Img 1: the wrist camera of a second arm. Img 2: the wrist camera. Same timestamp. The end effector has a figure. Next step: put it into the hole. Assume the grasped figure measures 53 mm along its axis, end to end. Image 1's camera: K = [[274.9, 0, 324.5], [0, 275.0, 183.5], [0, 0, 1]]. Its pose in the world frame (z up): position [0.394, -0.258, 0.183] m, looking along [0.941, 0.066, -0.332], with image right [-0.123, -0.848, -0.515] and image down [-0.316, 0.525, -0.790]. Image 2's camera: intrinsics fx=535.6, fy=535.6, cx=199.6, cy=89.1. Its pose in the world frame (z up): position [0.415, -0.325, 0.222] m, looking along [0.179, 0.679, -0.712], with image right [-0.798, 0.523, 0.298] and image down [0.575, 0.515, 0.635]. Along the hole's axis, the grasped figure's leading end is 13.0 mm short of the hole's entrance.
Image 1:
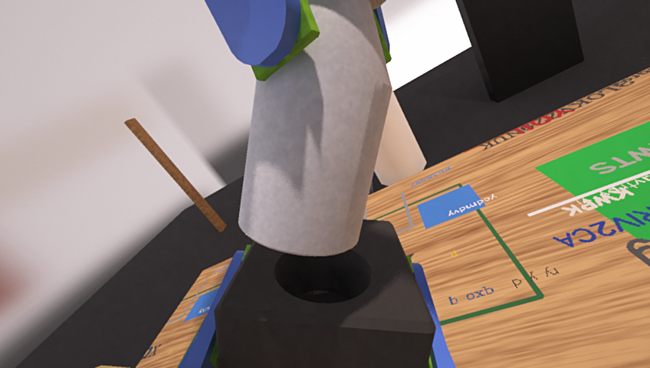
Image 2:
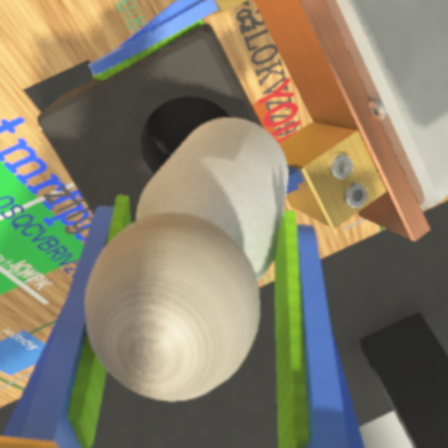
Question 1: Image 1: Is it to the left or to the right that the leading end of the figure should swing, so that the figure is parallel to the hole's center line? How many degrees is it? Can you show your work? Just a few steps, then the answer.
Leading end at (299, 228)
30 mm back along its center line: (332, 42)
If it were straight, that would be at (304, 34)
The difference has a component of 28.0 px to the right
At about 6.93 px/mm, that's 28.0 / 6.93 = 4.0 mm
Its tail end leans asin(4.0 / 30) = 8° that way, so its leading end points to the left
Answer: right, 8°
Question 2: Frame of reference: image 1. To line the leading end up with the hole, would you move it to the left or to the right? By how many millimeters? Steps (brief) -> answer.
Leading end at (299, 228), hole at (323, 268)
Gap along the axis ≈ 13.0 mm
Pushed straight in, it lands at (298, 290)
Its miss has a component of 24.4 px to the left
Scale that way ≈ 5.0 px/mm
Offset = 24.4 / 5.0 = 4.9 mm
Answer: right, 4.9 mm
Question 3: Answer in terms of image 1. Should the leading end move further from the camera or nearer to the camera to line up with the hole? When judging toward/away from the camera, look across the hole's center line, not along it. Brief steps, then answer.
Image 1: leading end at (299, 228), hole at (323, 268)
Image 2: leading end at (232, 171), hole at (190, 144)
Let g be the gap along the axis, d the offset away from image 1's camera, and s the offset to the right in image 1
s ≈ -4.9 mm
In image 1 it looks 6.4 mm out along the axis: 0.82 g + 0.58 d + 0.03 s = 6.4
In image 2 it looks 8.6 mm across the axis (right is positive): -0.75 d - 0.67 s = 8.6
Solving: g = 13.0 mm, d = -7.1 mm
Answer: further
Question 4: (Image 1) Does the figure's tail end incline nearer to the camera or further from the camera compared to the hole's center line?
further
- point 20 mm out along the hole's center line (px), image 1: (328, 178)
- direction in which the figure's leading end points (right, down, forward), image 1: [-0.18, 0.96, 0.21]
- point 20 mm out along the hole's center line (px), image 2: (182, 183)
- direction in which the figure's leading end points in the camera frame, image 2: [0.20, -0.17, 0.97]
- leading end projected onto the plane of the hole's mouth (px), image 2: (231, 147)
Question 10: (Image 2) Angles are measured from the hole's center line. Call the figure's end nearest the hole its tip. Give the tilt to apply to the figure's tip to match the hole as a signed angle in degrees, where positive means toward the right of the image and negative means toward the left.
-9°
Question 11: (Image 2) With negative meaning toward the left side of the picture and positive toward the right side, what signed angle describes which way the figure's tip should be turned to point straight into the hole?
-9°
